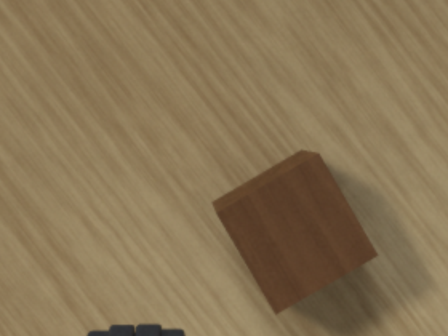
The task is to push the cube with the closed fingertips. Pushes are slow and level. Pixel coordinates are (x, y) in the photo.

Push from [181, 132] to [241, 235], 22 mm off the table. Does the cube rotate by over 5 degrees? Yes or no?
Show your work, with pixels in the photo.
In the photo, it goes mostly down.
The center of mass is at [289, 227].
The push's line passes left of the center of mass.
Pushing down, left of the center of mass, turns it counterclockwise.
Answer: Yes
